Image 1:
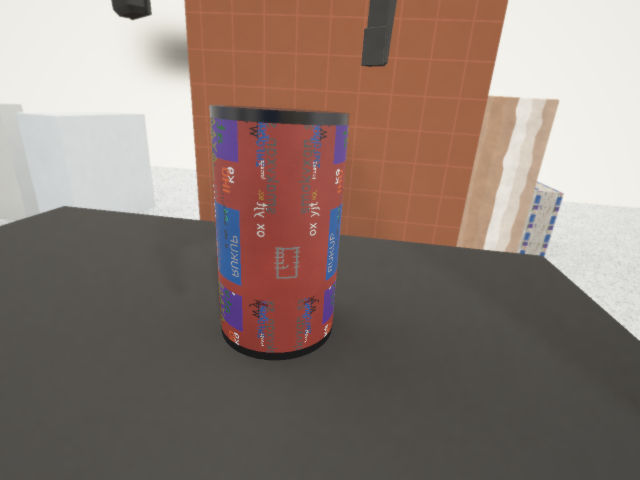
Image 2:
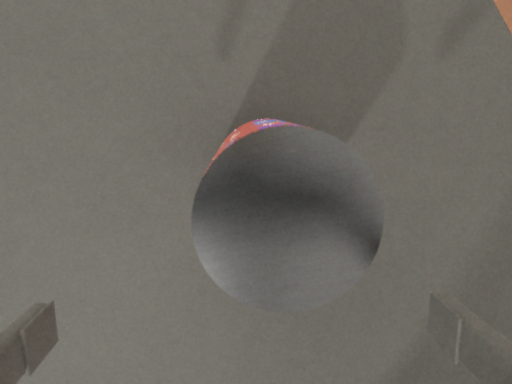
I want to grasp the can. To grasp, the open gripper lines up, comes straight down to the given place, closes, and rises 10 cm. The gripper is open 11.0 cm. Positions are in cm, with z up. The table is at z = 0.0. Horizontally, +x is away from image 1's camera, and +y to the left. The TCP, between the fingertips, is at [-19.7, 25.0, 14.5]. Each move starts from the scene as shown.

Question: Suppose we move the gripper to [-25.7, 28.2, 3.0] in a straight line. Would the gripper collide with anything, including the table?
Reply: Yes

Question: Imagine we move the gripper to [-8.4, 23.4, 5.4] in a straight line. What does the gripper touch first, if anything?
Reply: The can

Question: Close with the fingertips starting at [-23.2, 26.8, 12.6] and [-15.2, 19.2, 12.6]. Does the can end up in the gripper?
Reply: No.

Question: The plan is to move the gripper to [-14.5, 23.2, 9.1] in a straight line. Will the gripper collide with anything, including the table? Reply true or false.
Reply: true

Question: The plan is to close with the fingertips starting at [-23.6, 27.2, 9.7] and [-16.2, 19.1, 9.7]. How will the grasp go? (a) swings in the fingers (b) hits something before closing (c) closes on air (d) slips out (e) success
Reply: d

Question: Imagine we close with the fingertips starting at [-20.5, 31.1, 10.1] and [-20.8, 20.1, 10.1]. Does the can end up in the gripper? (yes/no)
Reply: no

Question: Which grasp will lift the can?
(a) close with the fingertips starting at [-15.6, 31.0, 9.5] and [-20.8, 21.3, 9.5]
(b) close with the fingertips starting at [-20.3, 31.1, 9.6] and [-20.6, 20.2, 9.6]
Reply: (a)

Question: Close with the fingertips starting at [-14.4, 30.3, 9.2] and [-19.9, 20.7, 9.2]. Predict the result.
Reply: It's held firmly, and lifts cleanly.

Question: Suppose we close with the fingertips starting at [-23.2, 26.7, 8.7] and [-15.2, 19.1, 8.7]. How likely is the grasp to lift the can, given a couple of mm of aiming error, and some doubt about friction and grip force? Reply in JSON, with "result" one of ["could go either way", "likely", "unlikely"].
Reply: {"result": "unlikely"}
